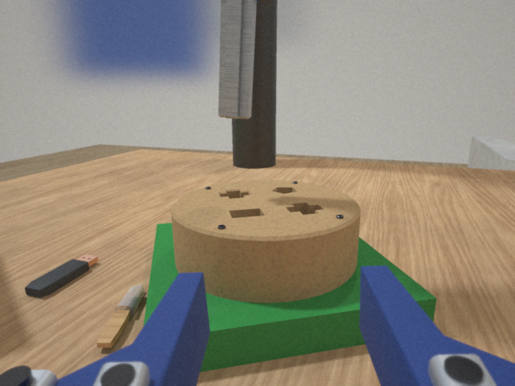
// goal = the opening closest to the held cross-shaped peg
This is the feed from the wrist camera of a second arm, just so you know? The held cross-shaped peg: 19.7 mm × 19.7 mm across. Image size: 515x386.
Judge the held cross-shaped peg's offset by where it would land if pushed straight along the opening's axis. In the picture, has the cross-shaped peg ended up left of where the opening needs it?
No

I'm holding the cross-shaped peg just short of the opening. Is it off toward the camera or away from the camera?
It's off toward the camera.

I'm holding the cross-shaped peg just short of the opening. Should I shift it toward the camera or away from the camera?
I should shift it away from the camera.

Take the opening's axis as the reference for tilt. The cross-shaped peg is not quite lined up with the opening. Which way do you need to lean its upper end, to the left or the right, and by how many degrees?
To the left, 4°
